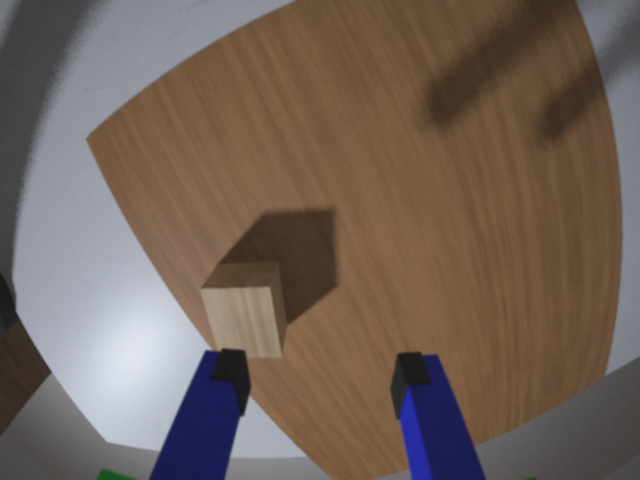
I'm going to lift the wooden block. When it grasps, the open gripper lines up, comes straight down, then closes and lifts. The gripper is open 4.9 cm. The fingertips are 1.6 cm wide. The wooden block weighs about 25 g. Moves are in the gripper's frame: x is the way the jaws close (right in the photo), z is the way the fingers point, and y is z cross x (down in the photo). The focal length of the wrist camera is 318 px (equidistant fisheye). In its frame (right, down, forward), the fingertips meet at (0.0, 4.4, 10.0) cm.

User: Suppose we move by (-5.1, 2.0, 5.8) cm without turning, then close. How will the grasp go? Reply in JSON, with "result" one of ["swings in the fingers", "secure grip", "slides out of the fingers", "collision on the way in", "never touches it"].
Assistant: {"result": "collision on the way in"}

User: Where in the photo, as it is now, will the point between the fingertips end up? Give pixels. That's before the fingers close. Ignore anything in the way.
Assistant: (226, 317)
